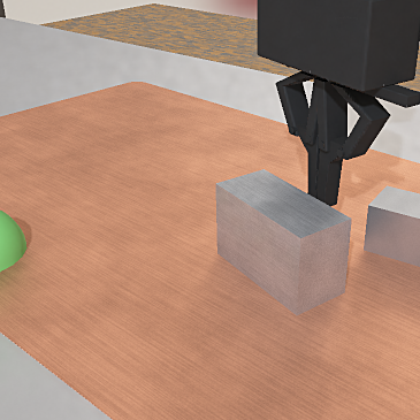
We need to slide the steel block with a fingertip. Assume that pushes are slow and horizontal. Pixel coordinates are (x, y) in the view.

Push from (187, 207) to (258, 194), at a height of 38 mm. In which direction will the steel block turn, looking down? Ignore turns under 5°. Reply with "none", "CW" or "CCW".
CW
